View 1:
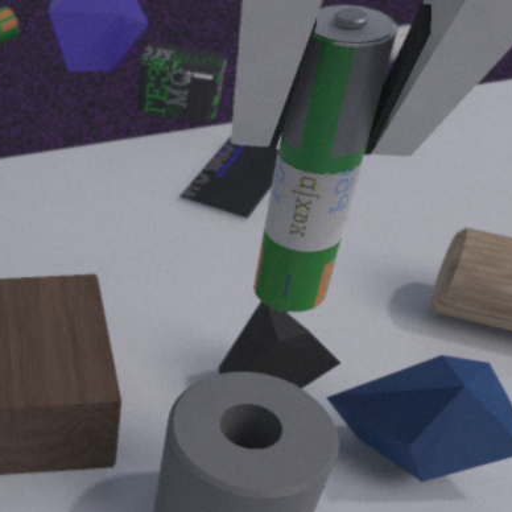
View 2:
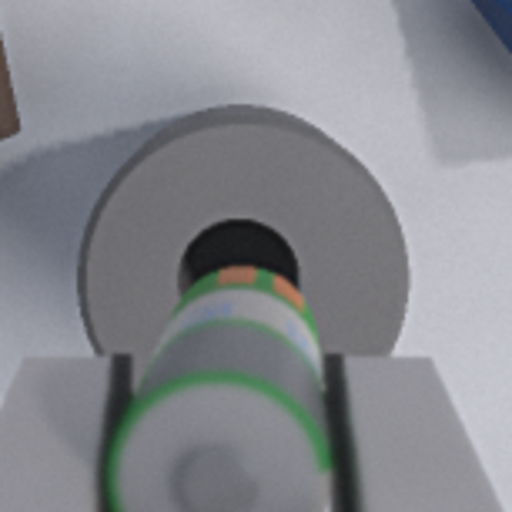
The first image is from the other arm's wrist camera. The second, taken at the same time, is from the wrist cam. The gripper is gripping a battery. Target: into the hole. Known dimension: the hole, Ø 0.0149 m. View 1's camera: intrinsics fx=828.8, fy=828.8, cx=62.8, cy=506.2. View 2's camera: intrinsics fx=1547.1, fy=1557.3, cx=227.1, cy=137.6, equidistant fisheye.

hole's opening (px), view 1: (251, 426)
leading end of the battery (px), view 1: (289, 290)
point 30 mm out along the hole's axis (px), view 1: (278, 328)
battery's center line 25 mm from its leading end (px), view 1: (315, 175)
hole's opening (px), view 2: (238, 279)
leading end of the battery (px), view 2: (242, 341)
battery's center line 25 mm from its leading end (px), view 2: (233, 397)
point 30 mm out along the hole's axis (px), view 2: (241, 321)
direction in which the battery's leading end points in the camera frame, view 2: [0.04, -0.05, 1.00]
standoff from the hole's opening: 0.0398 m
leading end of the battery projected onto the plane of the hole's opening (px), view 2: (239, 281)
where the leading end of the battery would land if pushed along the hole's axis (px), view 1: (251, 426)

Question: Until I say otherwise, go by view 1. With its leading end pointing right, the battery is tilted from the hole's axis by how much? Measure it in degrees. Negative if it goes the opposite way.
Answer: 2

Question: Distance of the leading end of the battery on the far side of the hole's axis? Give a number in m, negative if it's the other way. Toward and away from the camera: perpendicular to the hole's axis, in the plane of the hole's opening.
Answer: -0.0002

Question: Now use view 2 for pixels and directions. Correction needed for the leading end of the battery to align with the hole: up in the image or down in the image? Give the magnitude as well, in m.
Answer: 0.0002 m up
